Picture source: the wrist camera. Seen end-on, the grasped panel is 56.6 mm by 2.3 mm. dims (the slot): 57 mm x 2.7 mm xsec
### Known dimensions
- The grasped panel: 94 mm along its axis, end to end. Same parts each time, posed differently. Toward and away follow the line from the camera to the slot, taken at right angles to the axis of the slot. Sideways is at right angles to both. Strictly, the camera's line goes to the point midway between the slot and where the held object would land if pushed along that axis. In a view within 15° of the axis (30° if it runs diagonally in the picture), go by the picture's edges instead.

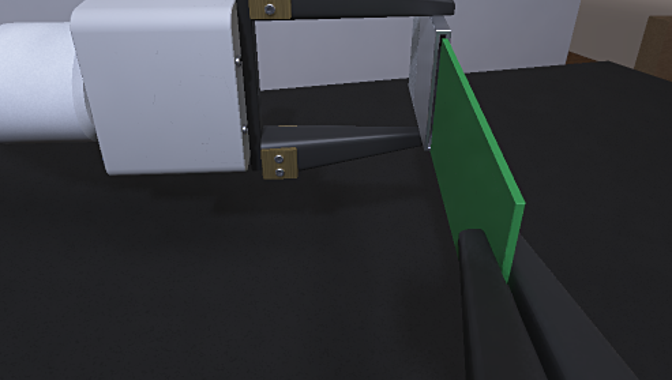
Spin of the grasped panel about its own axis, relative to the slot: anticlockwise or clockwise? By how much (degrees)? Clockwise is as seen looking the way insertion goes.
0 degrees
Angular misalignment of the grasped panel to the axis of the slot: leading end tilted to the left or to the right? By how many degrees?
0 degrees

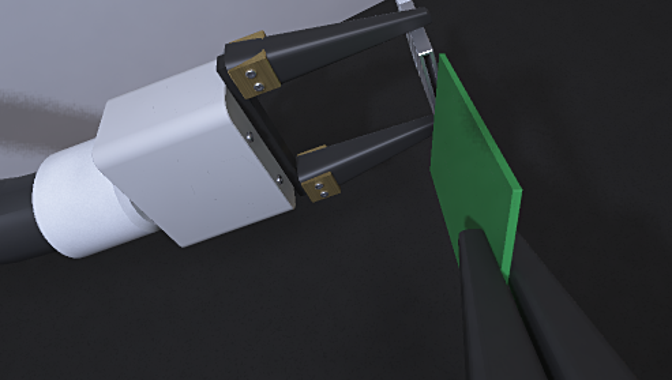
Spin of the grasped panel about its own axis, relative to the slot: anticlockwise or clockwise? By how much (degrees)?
20 degrees clockwise

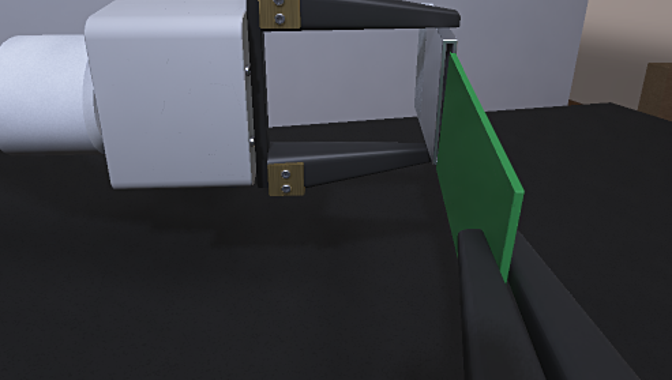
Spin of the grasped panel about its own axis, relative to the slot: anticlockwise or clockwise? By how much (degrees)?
2 degrees clockwise
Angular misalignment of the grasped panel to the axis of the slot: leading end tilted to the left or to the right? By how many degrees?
2 degrees right

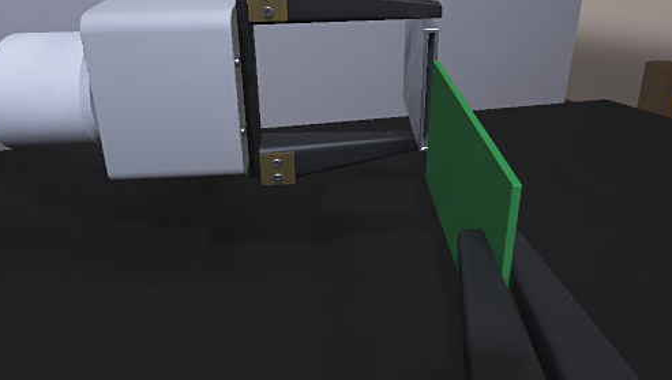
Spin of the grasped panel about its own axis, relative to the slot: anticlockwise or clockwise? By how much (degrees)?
1 degree clockwise
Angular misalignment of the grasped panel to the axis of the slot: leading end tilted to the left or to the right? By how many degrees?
2 degrees left

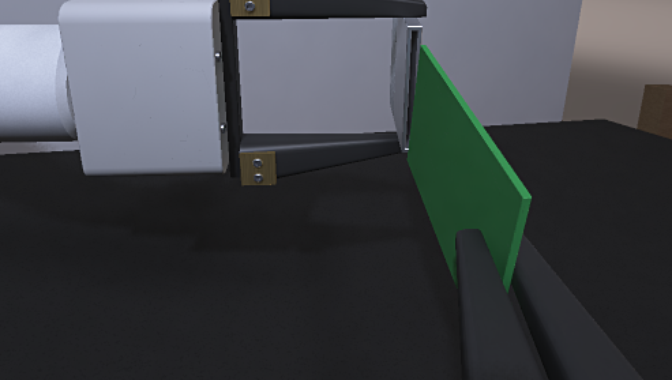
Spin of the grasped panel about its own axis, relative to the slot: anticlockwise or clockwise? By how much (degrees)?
2 degrees clockwise
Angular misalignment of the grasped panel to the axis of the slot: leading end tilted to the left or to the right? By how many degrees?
4 degrees left

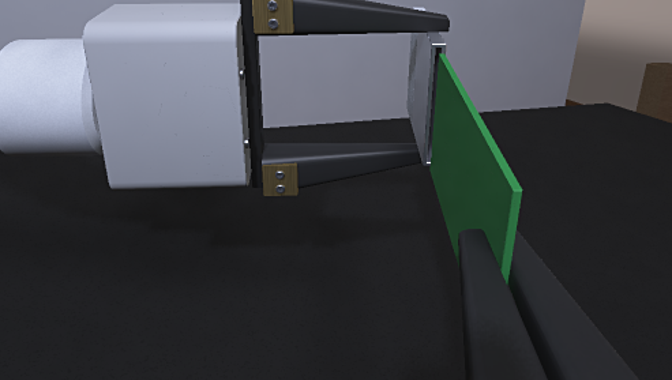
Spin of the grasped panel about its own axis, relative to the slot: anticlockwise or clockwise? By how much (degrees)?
0 degrees
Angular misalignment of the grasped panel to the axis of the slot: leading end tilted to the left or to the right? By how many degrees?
0 degrees

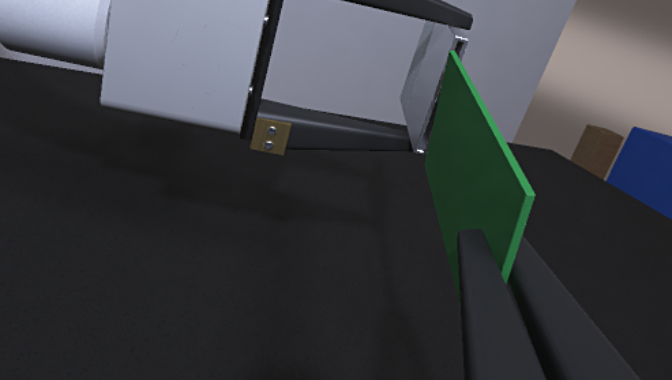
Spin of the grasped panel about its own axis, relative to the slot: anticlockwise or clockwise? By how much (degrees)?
8 degrees anticlockwise
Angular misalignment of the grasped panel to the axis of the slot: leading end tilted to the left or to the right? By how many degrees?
1 degree right

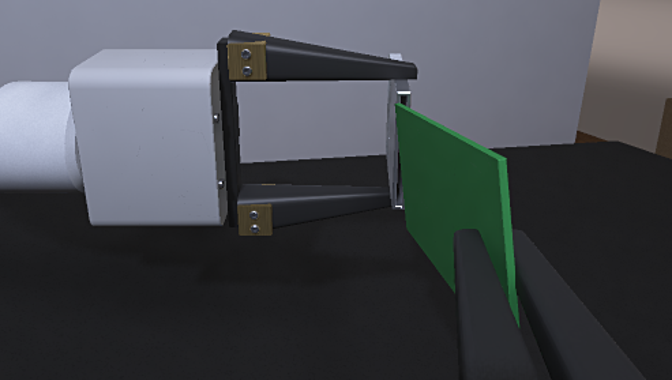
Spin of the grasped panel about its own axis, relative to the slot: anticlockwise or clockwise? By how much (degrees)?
5 degrees anticlockwise
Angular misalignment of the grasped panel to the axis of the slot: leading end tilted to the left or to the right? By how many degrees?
14 degrees left
